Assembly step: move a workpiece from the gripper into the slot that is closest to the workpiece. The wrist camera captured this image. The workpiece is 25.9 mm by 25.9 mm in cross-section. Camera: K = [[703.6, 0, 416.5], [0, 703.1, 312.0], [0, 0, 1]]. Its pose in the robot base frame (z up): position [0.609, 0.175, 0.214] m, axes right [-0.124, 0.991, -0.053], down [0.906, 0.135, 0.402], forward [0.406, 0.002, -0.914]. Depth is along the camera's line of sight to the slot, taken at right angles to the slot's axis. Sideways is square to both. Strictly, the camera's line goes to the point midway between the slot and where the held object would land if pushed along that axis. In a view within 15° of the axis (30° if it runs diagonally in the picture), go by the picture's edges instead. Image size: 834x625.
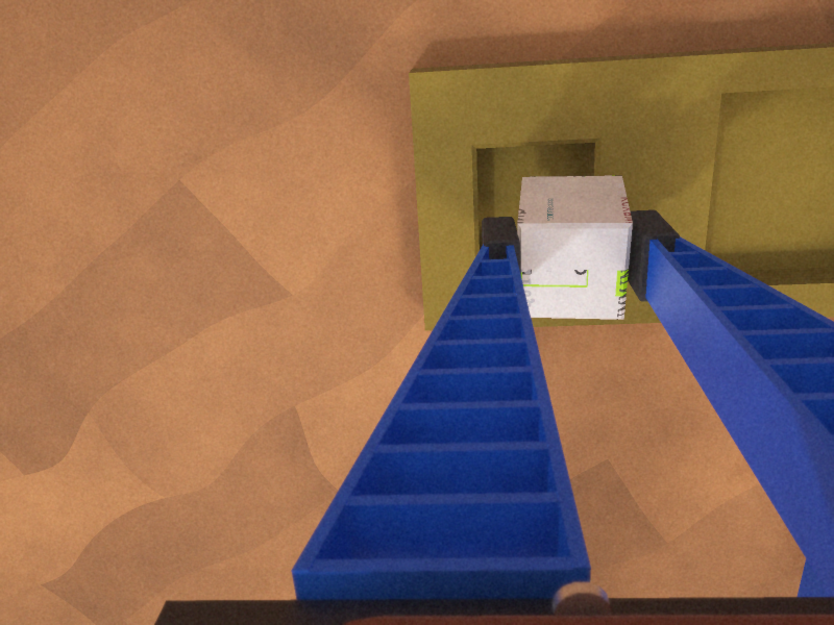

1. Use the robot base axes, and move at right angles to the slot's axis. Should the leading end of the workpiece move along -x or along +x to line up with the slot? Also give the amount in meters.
-x, 0.001 m
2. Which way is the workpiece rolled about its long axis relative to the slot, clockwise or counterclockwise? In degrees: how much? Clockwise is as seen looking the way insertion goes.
0°
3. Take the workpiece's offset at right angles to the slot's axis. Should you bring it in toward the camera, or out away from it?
In toward the camera
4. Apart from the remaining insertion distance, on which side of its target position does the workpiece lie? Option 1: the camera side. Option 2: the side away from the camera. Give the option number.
2
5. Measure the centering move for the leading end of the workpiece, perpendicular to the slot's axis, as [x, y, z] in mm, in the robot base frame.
[-0.7, -8.7, 0.0]
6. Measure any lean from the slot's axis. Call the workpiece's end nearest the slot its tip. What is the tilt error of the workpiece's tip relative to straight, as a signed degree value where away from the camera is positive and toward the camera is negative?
-4°
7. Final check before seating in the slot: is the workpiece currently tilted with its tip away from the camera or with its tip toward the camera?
It is tilted with its tip 4° toward the camera.
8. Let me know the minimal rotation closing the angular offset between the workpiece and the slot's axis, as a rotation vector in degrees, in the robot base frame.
[-5, -9, 0]
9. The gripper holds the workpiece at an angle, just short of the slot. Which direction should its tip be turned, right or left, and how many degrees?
Left, 9 degrees
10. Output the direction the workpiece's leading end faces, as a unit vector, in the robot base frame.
[-0.15, 0.09, -0.98]
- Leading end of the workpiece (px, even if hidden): x=569, y=219
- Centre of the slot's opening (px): x=535, y=204
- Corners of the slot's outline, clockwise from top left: x=476, y=149, x=596, y=143, x=591, y=255, x=479, y=260
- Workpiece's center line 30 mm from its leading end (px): x=572, y=270
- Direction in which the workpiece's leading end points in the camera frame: [0.16, -0.52, 0.84]
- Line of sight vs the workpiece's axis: 24°
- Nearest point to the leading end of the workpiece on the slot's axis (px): x=539, y=213
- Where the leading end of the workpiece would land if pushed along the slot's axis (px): x=565, y=210
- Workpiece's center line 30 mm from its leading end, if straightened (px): x=588, y=255
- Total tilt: 10°
